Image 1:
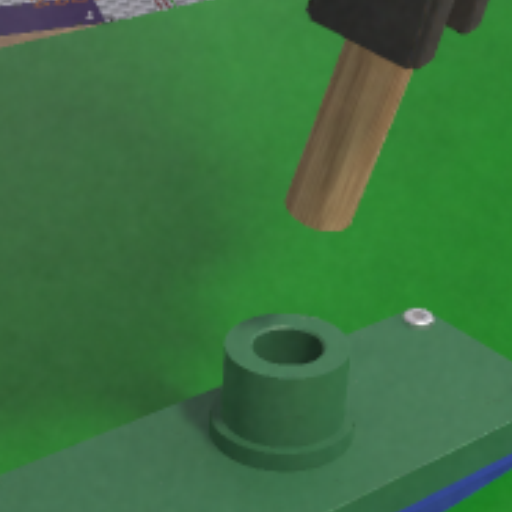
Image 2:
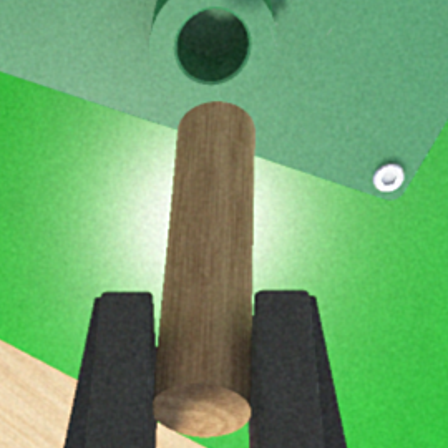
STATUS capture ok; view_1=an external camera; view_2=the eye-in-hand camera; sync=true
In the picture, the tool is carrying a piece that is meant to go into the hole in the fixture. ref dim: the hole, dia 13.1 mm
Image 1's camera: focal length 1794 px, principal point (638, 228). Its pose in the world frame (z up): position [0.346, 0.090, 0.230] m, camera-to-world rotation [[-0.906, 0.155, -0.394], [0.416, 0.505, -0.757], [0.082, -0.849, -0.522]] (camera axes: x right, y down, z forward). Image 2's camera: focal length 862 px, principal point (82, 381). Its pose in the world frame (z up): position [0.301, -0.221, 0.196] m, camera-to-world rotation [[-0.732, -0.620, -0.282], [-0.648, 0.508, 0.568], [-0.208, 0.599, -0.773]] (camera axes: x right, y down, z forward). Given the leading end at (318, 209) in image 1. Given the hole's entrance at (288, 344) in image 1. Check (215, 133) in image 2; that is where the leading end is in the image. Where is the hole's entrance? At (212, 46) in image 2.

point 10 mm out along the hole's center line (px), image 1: (291, 298)
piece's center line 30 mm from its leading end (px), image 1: (371, 74)
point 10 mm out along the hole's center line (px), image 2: (212, 66)
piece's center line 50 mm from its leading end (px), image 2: (201, 395)
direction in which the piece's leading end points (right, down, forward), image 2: [0.12, -0.82, 0.56]
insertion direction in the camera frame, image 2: [0.11, -0.63, 0.77]
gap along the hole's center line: 29.4 mm
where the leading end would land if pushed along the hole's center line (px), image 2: (214, 68)
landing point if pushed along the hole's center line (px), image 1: (307, 349)

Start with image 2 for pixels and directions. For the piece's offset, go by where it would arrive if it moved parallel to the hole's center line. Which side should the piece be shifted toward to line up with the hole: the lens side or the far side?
the lens side

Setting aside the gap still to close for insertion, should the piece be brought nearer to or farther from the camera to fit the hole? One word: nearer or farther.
nearer

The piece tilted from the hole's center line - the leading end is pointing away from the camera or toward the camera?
toward

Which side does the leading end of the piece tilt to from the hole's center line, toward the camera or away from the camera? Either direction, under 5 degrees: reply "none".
toward

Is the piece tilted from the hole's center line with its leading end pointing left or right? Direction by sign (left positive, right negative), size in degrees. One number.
-3

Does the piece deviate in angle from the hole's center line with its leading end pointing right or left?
right

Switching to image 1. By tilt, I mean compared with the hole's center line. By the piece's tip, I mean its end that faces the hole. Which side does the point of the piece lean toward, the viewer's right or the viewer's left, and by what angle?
The viewer's left, 13°
